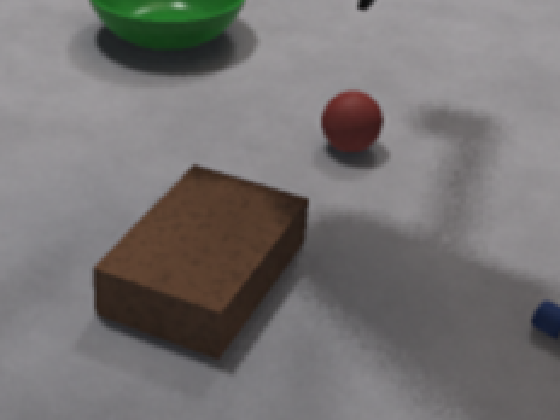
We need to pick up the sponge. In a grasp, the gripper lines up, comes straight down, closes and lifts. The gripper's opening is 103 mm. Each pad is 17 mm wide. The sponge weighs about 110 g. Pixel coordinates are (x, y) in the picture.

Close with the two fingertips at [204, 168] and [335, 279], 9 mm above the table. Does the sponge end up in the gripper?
No.
